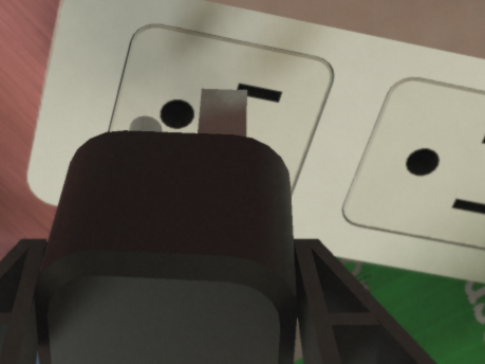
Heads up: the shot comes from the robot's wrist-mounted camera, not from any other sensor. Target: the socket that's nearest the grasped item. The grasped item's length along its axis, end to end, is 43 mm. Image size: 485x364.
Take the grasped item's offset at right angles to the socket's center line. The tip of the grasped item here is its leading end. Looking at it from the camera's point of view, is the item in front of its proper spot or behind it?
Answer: front
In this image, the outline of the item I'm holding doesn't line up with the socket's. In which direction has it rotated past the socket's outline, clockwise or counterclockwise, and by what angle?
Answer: Counterclockwise, 13.5°.
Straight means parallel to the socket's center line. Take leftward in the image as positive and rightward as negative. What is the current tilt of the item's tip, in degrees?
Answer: -5.1°
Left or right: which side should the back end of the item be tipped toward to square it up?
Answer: Right
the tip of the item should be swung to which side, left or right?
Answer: left
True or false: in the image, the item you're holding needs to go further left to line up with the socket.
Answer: False
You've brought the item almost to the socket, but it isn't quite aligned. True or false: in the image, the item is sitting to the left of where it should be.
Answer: True
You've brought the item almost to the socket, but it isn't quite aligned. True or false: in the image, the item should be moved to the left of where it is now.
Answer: False
